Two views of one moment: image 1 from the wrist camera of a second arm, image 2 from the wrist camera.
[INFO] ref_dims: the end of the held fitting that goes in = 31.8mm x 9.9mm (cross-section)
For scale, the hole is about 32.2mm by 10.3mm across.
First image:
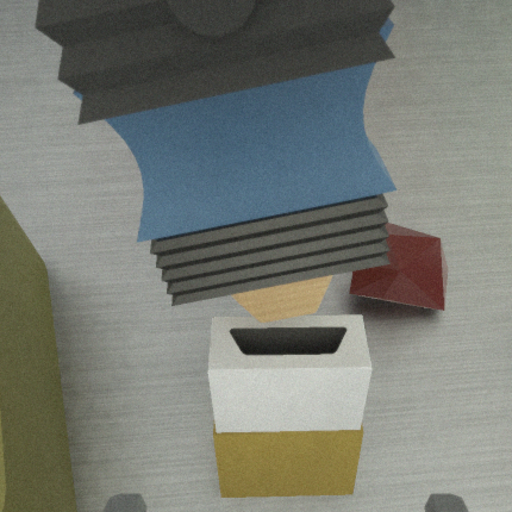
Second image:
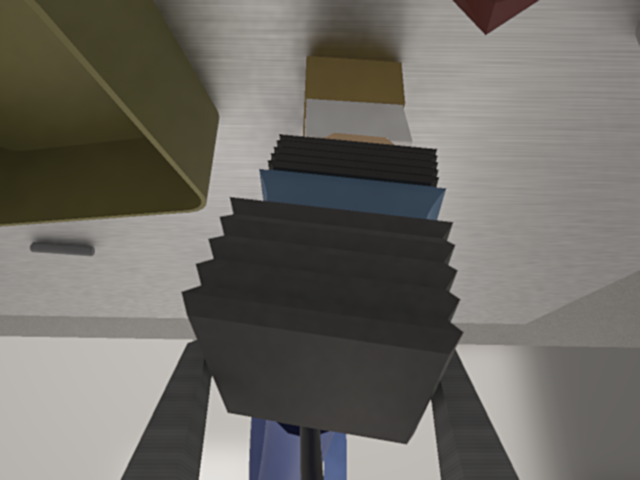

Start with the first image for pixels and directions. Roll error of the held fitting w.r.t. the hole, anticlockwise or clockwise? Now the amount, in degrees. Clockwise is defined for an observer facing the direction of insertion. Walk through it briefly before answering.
Across its leading end, its midline runs from (251, 317) to (323, 303)
Matched to the hole, that would run from (251, 315) to (323, 305)
So it's rolled about 4° anticlockwise
Final answer: anticlockwise, 4°

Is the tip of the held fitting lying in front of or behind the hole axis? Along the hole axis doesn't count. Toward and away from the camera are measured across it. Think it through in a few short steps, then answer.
The first image: leading end at (287, 310), hole at (288, 340)
The second image: leading end at (359, 142), hole at (355, 159)
Let g be the gap along the axis, d the offset away from the first image's camera, and s the offset to the right in the first image
s ≈ -0.6 mm
In the first image it looks 8.4 mm out along the axis: 0.69 g + 0.72 d = 8.4
In the second image it looks -6.4 mm out along the axis: 0.6 g - 0.77 d + 0.22 s = -6.4
Solving: g = 2.0 mm, d = 9.7 mm
Final answer: behind

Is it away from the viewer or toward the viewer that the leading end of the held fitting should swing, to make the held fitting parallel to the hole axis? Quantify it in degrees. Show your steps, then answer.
If it were straight, the held fitting would be seen about 47° from end-on
It's seen about 49° from end-on
Its tail end leans 49 - 47 = 2° away from the viewer, so its leading end points toward the viewer
Final answer: away, 2°

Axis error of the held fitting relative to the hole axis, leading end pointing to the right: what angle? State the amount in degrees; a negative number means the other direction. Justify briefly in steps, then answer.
Leading end at (287, 310)
50 mm back along its center line: (249, 135)
If it were straight, that would be at (290, 135)
The difference has a component of 41.2 px to the left
At about 4.74 px/mm, that's 41.2 / 4.74 = 8.7 mm
Its tail end leans asin(8.7 / 50) = 10° that way, so its leading end points to the right
Final answer: +10

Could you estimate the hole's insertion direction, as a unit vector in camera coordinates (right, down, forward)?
[-0.01, 0.67, 0.74]

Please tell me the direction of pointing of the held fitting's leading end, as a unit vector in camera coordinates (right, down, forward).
[0.16, 0.68, 0.72]

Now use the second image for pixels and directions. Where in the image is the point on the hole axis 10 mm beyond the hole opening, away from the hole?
(357, 175)

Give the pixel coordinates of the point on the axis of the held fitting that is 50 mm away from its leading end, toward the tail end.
(343, 231)

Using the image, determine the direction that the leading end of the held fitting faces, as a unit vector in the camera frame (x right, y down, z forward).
[0.17, -0.71, 0.69]

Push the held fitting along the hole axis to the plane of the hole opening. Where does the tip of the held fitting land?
(359, 139)

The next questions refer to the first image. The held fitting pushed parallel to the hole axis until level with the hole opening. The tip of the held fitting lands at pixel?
(287, 315)

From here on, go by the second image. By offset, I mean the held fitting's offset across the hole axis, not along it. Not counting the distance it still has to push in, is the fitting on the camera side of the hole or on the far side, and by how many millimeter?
On the camera side, 9.5 mm.
